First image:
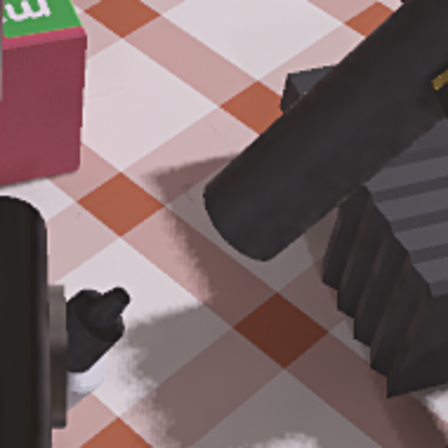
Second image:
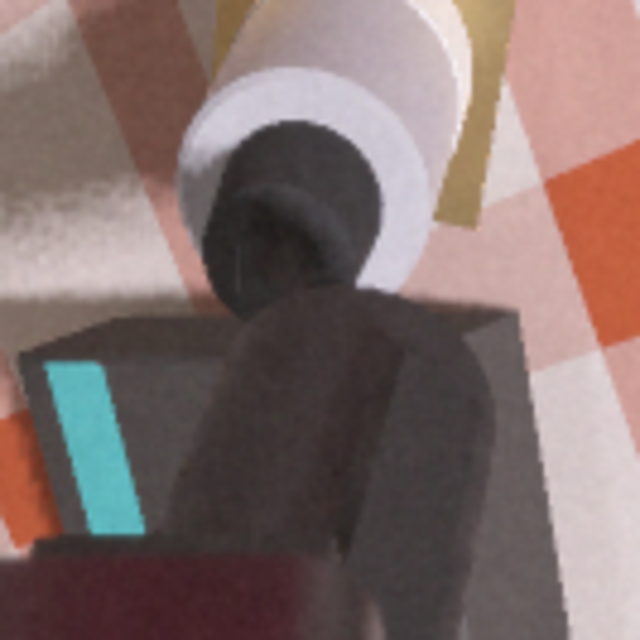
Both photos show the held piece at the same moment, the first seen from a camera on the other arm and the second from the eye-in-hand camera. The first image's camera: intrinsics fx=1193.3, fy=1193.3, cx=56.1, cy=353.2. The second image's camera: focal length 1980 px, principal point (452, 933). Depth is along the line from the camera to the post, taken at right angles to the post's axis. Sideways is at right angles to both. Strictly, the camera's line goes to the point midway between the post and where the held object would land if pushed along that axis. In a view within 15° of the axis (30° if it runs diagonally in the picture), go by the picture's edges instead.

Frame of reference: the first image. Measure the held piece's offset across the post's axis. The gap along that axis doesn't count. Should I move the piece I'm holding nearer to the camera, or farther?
I should move it nearer.

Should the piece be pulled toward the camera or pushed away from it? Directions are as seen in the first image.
pulled

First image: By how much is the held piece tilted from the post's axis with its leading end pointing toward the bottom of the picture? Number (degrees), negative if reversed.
0

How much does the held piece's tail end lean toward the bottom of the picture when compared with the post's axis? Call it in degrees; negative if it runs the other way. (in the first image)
0
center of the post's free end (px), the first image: (122, 295)
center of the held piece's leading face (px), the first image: (240, 220)
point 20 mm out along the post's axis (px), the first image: (205, 221)
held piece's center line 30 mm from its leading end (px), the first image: (387, 93)
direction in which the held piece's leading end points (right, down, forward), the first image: [-0.57, 0.51, 0.64]
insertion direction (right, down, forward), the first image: [-0.57, 0.51, 0.64]
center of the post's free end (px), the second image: (262, 302)
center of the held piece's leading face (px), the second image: (357, 416)
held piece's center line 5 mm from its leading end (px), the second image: (343, 463)
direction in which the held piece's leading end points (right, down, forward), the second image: [0.11, -0.68, 0.72]
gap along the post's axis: 19 mm
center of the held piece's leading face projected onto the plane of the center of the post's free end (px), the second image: (403, 259)
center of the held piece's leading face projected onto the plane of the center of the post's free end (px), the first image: (160, 289)
